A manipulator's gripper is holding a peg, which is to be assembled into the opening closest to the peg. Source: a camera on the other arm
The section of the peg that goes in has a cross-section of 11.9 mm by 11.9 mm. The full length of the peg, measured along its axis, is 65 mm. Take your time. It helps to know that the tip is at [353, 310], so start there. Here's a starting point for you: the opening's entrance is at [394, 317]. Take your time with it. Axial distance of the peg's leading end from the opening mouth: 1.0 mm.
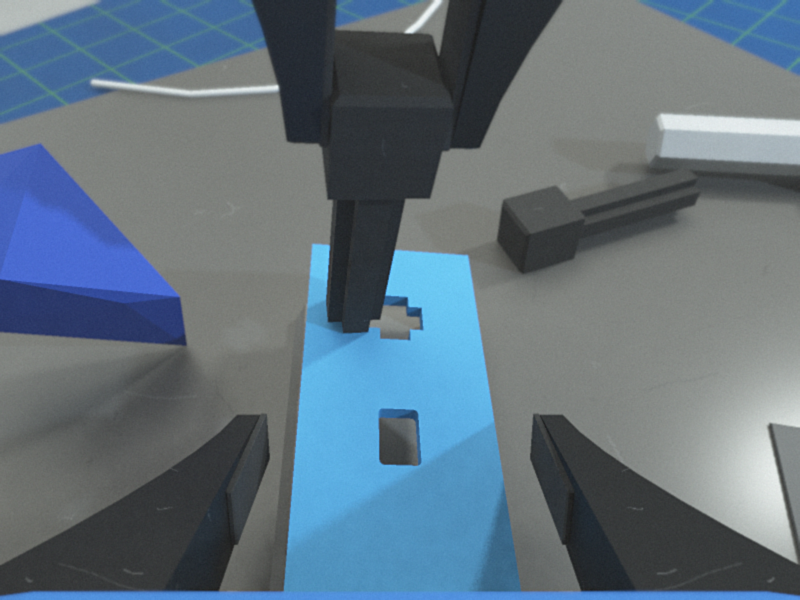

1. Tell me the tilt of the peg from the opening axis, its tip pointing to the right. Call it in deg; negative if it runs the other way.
-1

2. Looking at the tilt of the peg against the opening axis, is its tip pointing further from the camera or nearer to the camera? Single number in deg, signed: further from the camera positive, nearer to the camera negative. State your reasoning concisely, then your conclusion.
If it were straight, the peg would be seen about 41° from end-on
It's seen about 33° from end-on
Its rear end leans 41 - 33 = 8° nearer to the camera, so its tip points further from the camera
Answer: +8

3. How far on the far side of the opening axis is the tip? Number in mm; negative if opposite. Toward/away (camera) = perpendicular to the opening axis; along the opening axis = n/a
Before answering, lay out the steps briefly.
Tip at [353, 310], opening at [394, 317]
Gap along the axis ≈ 1.0 mm
Pushed straight in, it lands at [352, 313]
Its miss has a component of 3.1 px nearer to the camera
Scale that way ≈ 3.31 px/mm
Offset = 3.1 / 3.31 = 0.9 mm
Answer: -0.9

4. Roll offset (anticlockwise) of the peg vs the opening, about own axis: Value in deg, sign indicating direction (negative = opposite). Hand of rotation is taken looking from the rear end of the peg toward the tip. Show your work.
Across its tip, its midline runs from [326, 311] to [378, 309]
Matched to the opening, that would run from [326, 309] to [379, 312]
So it's rolled about 7° anticlockwise
Answer: +7
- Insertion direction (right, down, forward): [-0.14, 0.66, 0.74]
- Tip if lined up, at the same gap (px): [395, 314]
